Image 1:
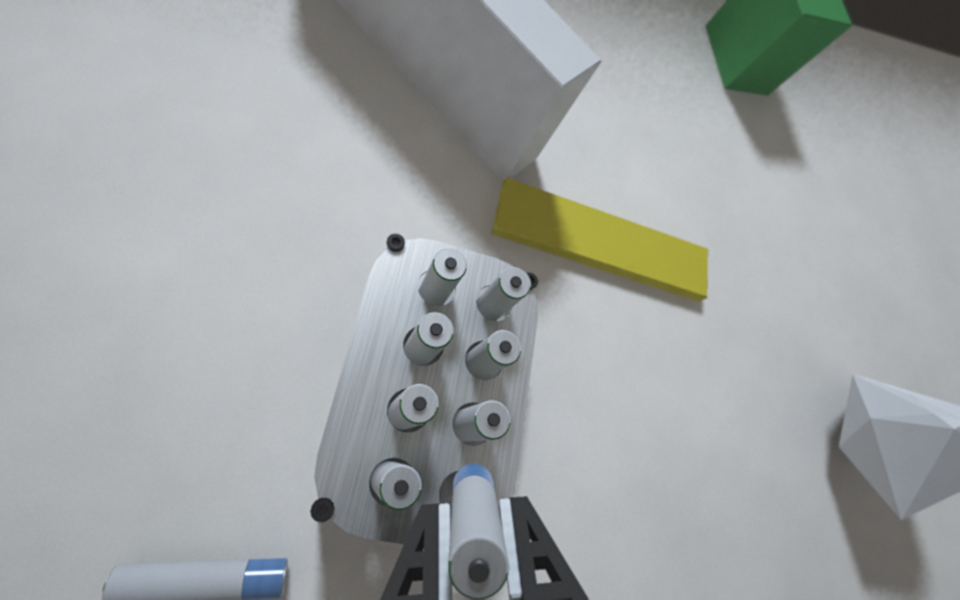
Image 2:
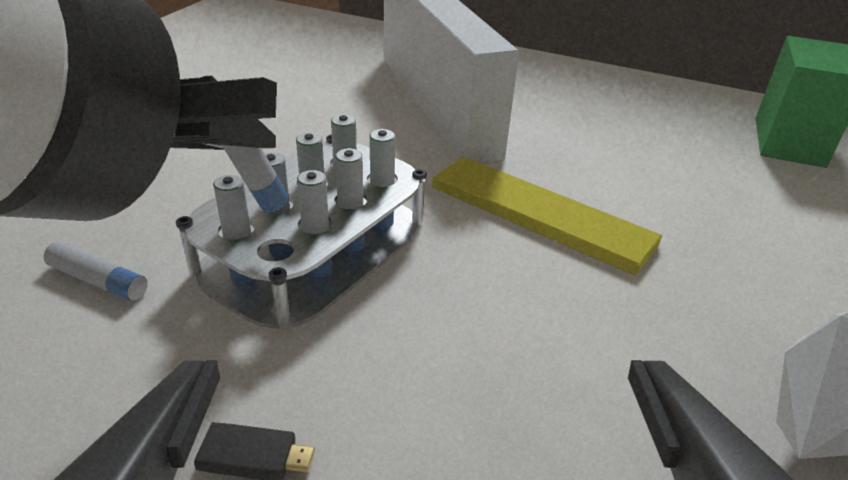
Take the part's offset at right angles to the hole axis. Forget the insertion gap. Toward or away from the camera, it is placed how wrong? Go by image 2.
Too far away from the camera
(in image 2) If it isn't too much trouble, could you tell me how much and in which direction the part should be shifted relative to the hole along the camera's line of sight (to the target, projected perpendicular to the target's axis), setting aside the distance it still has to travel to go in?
3.8 mm toward the camera
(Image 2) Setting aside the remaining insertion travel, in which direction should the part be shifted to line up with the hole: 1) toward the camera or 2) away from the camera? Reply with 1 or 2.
1
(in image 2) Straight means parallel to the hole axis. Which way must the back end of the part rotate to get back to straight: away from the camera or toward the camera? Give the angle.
Away from the camera, 2°
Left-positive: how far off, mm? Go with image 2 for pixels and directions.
-1.8 mm
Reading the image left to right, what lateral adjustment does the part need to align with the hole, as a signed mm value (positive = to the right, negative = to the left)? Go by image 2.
-1.8 mm
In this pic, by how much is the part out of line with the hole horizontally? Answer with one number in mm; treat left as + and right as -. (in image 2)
-1.8 mm
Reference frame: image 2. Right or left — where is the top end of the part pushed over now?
It is pushed over to the left.
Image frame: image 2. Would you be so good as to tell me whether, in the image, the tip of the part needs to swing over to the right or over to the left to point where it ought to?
It needs to swing 19° over to the left.
